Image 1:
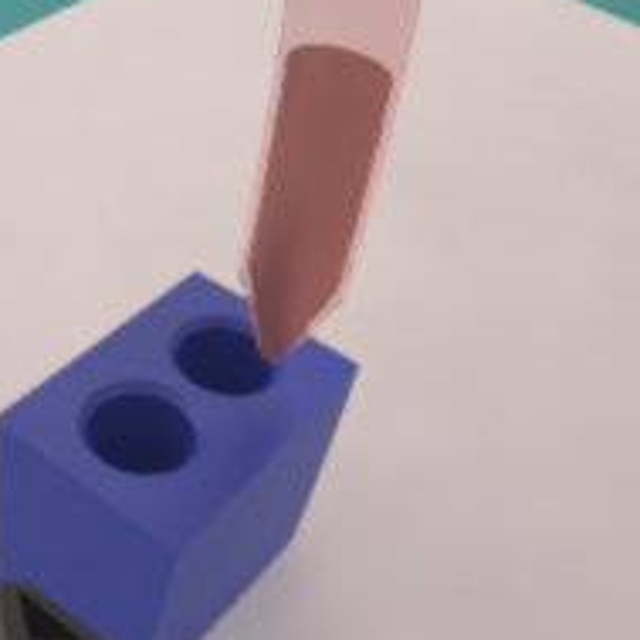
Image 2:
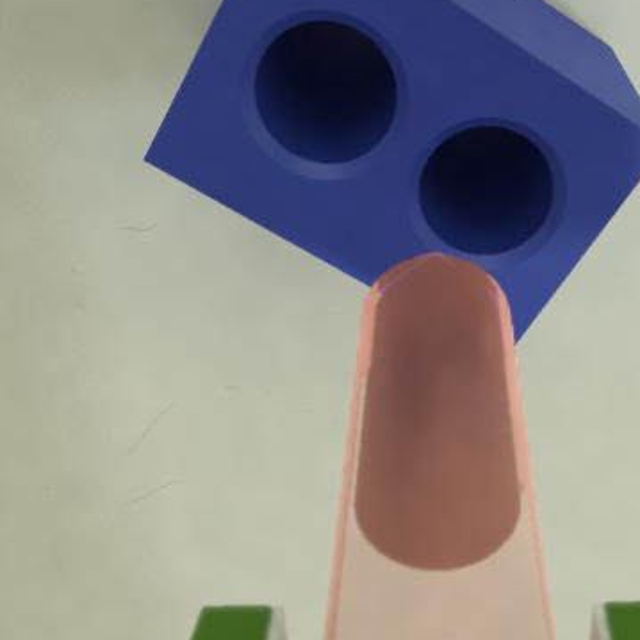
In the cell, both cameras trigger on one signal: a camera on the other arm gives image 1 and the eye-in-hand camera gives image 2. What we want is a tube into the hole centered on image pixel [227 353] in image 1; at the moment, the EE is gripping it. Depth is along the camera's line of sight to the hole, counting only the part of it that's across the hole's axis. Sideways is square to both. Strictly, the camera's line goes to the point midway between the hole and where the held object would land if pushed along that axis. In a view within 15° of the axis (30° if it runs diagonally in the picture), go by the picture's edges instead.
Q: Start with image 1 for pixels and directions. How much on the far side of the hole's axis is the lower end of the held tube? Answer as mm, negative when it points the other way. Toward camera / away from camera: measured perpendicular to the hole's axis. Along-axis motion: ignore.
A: -7.2
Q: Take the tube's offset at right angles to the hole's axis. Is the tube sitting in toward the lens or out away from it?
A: in
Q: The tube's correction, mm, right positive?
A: -9.6 mm
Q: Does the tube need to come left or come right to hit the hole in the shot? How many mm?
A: Left, 9.6 mm
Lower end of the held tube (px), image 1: (272, 353)
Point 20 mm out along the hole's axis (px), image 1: (243, 282)
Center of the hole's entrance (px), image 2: (486, 197)
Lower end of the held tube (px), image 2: (435, 268)
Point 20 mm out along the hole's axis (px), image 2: (492, 245)
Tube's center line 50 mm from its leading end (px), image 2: (437, 436)
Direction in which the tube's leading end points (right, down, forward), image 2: [-0.01, -0.55, 0.84]
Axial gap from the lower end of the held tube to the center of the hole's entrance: 9.5 mm
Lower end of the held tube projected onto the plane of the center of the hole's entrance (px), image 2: (435, 244)
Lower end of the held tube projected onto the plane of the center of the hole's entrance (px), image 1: (263, 386)
